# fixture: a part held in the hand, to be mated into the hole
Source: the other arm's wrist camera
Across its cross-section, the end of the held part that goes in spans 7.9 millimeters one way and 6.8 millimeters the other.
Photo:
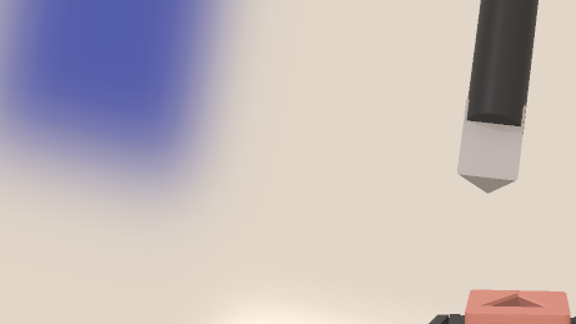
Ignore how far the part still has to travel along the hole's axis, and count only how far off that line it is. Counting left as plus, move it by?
-4.3 mm
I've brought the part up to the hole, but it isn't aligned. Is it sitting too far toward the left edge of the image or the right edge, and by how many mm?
The left edge, 4.3 mm
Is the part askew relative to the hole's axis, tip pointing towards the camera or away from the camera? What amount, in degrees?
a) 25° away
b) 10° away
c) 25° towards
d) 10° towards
c
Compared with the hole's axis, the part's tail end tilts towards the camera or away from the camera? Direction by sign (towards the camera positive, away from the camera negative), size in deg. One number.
-25
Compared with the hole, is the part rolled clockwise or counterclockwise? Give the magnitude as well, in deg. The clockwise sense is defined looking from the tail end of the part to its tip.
0°
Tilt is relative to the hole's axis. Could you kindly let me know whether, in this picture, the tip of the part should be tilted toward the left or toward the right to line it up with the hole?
The tip should be tilted toward the right.
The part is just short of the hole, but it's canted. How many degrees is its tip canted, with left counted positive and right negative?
+5°
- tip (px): (487, 183)
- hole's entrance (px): (518, 301)
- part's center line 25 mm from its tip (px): (508, 10)
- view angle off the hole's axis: 78°
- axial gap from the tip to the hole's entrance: 15.8 mm
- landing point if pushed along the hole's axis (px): (485, 300)
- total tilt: 25°
